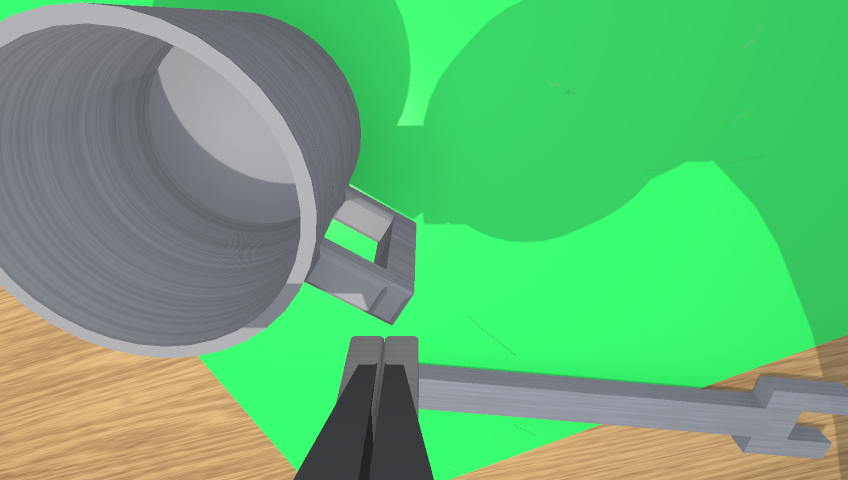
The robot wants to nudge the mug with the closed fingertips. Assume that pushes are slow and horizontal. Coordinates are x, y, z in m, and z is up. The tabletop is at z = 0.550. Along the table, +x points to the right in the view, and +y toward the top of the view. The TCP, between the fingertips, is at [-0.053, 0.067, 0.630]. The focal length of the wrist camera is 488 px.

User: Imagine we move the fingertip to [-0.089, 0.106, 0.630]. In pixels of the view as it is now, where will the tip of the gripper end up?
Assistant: [222, 221]

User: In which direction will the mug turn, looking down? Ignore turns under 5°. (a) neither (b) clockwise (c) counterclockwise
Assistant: c

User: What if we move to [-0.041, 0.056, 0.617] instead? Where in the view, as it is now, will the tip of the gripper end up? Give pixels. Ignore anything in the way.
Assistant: [430, 363]

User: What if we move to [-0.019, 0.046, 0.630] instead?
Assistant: [508, 420]

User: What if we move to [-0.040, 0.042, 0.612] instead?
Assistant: [432, 388]

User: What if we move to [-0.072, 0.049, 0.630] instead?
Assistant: [319, 412]

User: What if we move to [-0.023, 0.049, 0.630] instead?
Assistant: [495, 411]

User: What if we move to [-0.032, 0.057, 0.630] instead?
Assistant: [464, 390]

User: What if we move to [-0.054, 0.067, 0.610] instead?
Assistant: [387, 319]

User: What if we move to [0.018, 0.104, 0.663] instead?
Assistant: [784, 307]
